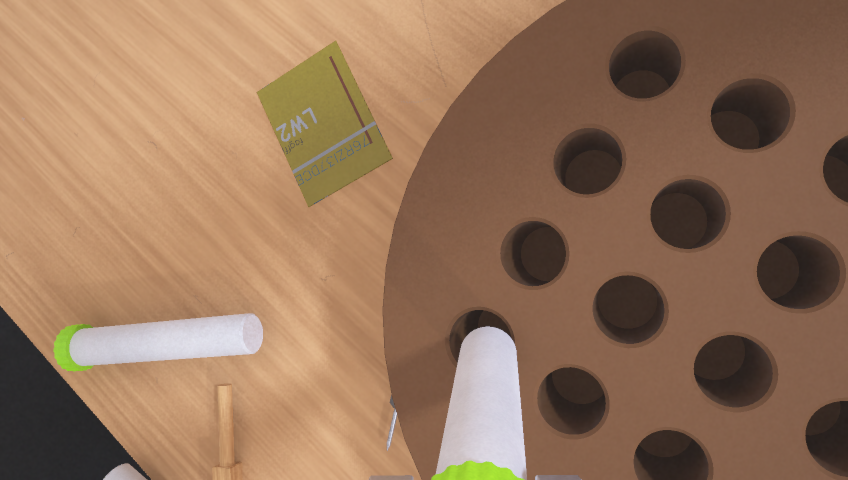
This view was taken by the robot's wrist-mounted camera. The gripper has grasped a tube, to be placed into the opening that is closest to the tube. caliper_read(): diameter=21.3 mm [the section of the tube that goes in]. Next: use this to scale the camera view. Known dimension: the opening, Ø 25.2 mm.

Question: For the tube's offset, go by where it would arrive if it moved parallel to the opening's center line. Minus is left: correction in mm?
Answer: -5 mm
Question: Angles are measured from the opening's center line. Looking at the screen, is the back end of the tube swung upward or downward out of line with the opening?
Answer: downward
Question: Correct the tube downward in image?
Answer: No
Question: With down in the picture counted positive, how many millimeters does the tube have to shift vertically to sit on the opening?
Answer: -3 mm
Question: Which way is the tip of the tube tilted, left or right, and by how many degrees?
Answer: Left, 10.5 degrees
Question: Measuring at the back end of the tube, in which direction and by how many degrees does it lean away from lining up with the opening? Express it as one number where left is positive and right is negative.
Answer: -10.5°
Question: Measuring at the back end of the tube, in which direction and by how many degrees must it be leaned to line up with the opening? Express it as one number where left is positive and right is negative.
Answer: +10.5°
